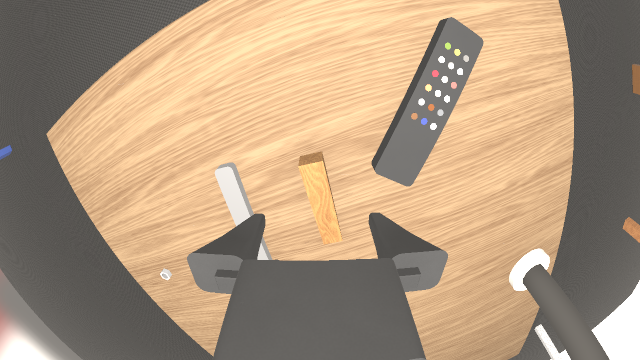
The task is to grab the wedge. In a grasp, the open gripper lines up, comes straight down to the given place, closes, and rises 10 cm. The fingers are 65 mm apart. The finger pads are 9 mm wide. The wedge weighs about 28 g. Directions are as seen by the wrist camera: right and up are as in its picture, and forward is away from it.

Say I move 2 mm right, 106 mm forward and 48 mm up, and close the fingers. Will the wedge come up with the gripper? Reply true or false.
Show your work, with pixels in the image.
Open fingertips: [288, 157] and [351, 156]
Their height above the table: 13 mm
Way in: clear.
The fingers overlap it by 17 mm from their tips.
Width at the pads: 24 mm
Once gripped, the pads press on it head-on.
Weight: about 28 g
Center of mass: [320, 193], 42 mm horizontally from the middle of where it's gripped
The pads can hold that.
Answer: true
